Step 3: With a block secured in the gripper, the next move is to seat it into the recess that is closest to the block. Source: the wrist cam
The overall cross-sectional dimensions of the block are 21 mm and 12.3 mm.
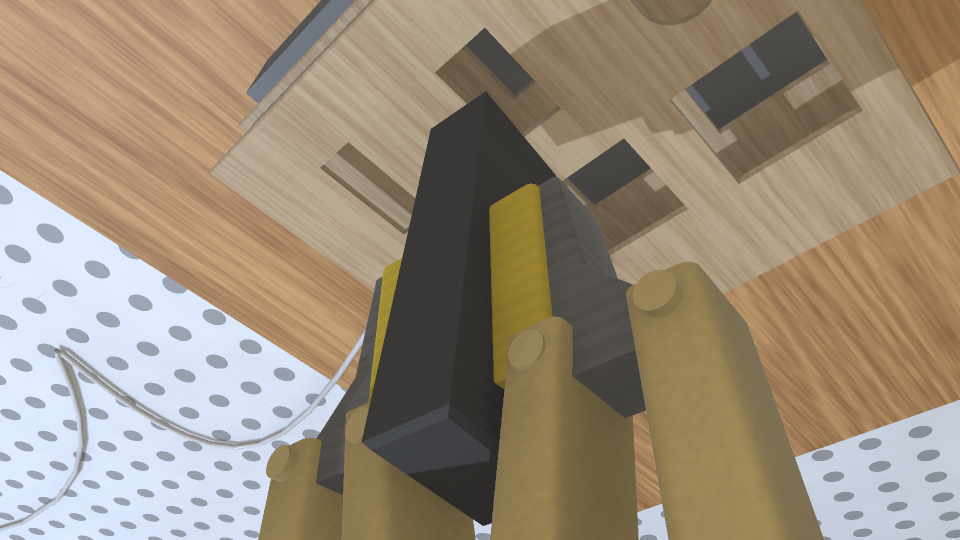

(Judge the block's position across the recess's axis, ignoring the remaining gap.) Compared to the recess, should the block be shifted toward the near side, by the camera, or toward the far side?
Toward the near side, 4.5 mm.
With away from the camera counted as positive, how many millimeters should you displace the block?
-4.5 mm
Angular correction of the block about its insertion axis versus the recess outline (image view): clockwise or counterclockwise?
counterclockwise
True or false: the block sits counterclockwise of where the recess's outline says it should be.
False.
